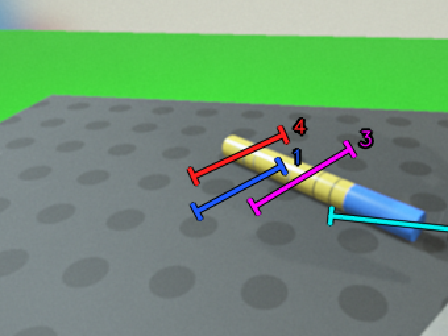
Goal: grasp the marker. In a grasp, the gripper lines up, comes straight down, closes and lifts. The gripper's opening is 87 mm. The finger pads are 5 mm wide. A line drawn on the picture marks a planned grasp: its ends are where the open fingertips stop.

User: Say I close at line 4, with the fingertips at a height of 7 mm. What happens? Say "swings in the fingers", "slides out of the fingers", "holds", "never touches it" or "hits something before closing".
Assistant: holds
